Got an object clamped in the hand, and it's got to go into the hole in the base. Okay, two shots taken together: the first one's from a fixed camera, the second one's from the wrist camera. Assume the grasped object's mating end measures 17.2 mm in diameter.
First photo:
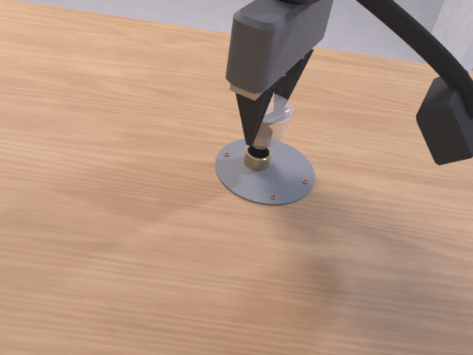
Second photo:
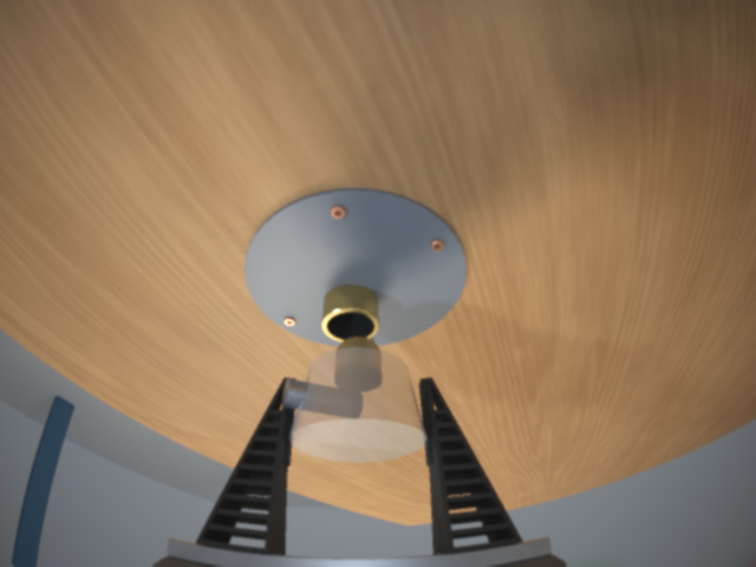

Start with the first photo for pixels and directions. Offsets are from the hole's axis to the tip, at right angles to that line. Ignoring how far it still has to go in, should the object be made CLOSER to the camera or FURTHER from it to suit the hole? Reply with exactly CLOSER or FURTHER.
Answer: FURTHER
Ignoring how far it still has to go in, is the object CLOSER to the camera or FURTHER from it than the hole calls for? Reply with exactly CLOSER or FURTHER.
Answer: CLOSER
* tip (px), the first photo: x=259, y=144
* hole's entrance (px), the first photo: x=258, y=151
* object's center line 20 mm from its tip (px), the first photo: x=263, y=125
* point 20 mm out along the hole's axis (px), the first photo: x=262, y=133
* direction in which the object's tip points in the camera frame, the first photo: [-0.13, 0.74, 0.66]
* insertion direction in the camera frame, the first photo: [-0.13, 0.74, 0.66]
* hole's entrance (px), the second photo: x=350, y=327
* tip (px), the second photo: x=358, y=347
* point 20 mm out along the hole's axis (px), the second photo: x=349, y=370
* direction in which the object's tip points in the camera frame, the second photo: [-0.01, -0.74, 0.67]
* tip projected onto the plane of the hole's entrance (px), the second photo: x=358, y=325
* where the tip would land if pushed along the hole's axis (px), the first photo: x=258, y=153
